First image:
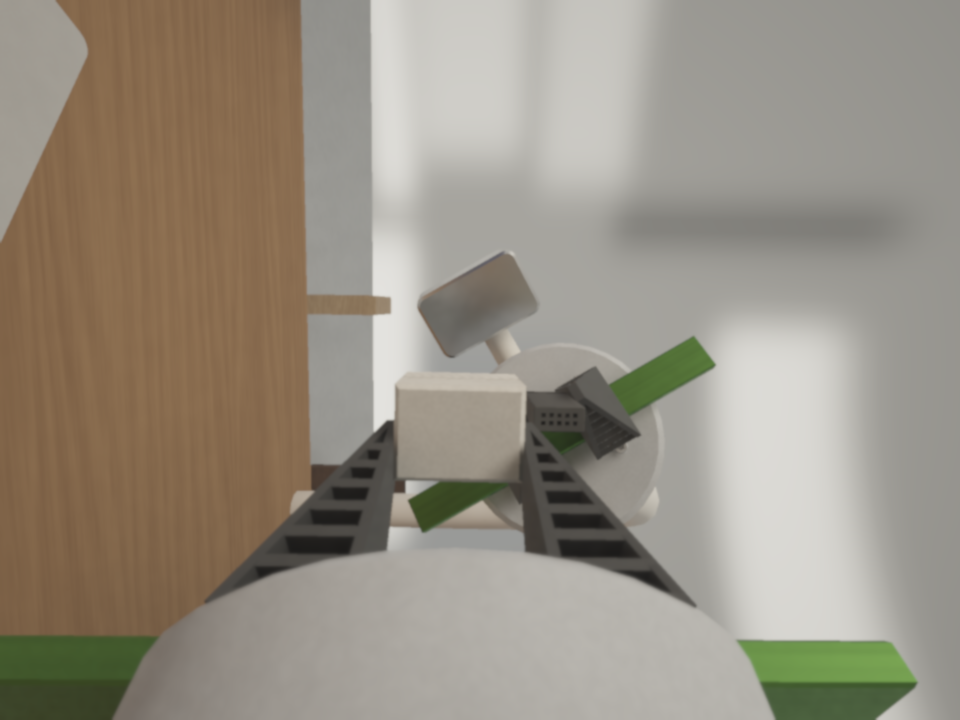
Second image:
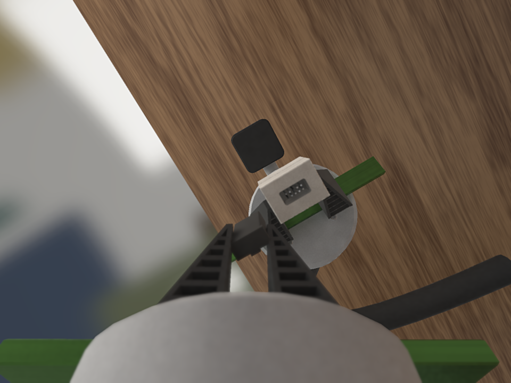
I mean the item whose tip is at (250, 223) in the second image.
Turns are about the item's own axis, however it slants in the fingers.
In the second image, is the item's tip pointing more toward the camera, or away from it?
away
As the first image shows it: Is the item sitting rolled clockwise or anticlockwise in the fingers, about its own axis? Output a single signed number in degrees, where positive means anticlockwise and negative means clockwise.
-31
